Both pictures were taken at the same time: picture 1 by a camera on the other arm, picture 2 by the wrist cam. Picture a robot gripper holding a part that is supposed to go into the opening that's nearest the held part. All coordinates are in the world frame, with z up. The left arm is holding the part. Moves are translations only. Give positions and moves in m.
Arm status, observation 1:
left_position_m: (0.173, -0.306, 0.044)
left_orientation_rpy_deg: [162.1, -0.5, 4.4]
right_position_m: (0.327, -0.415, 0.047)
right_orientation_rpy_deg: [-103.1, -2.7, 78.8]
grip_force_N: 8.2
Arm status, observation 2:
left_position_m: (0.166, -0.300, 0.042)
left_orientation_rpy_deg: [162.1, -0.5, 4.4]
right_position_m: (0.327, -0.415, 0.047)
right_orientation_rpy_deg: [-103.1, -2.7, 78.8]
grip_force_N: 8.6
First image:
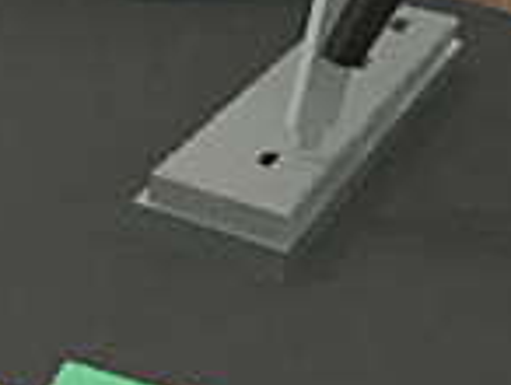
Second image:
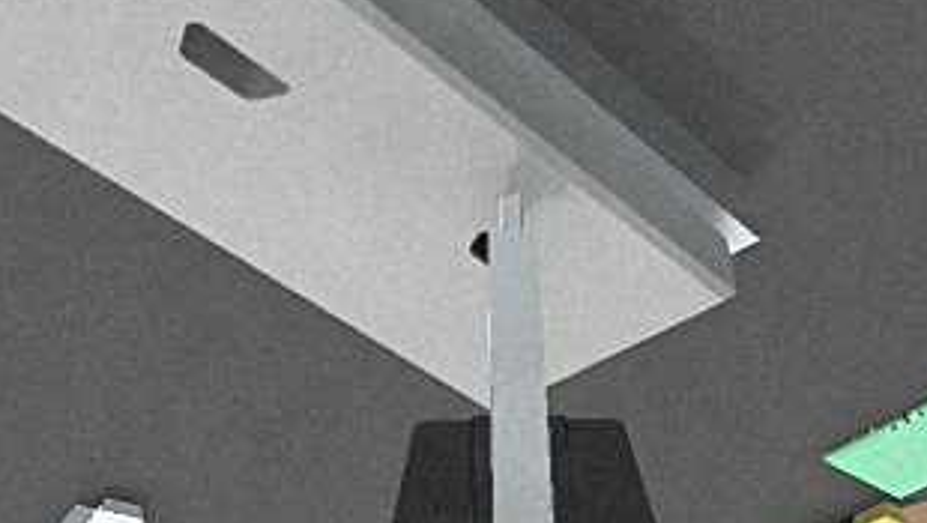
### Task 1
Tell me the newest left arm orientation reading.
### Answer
[162.1, -0.5, 4.4]

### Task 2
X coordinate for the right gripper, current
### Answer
0.327

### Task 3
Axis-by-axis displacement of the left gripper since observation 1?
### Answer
(-0.007, 0.006, -0.002)
